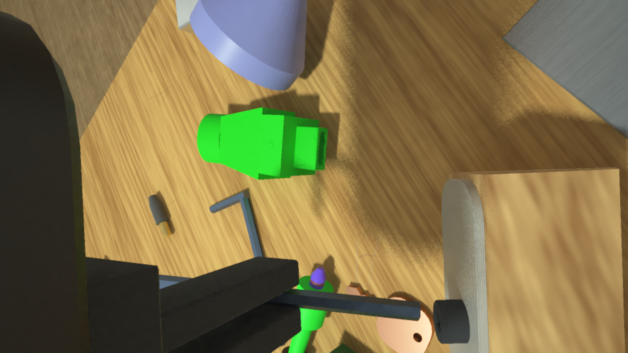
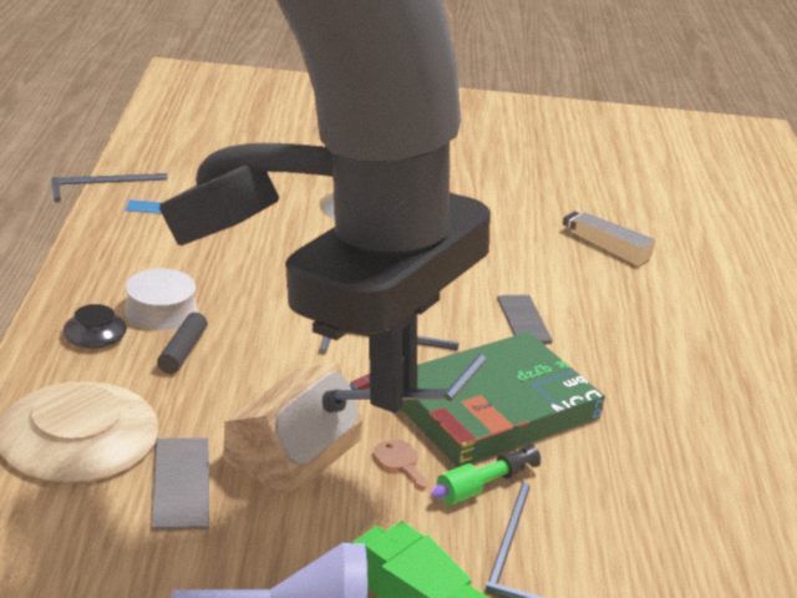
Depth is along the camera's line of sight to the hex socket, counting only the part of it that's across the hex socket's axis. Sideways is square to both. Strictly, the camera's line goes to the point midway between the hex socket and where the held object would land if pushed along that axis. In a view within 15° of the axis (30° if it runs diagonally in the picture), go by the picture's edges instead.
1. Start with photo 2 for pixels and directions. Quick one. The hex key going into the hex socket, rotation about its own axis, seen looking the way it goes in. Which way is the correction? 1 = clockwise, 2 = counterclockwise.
1
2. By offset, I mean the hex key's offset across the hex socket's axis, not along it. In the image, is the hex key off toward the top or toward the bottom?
Top
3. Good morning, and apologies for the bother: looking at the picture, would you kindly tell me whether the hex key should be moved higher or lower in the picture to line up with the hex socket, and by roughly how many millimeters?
Lower, by 2.9 mm
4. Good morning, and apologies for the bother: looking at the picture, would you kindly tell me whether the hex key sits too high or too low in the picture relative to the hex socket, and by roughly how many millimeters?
Too high, by 2.9 mm
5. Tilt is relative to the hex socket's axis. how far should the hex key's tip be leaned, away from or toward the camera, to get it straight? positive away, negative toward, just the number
-5°
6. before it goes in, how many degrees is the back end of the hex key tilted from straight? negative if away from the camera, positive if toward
+5°
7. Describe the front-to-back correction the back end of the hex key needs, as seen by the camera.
Leaning away from the camera
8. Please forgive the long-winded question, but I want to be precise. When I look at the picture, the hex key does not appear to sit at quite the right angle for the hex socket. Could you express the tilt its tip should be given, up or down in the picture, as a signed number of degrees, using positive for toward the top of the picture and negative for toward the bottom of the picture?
-5°
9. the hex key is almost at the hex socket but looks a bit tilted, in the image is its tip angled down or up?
its tip is angled up.
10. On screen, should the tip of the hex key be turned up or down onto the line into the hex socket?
down
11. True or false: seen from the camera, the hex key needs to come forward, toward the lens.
False
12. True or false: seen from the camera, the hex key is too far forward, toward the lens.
True
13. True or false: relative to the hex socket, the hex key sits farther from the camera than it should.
False
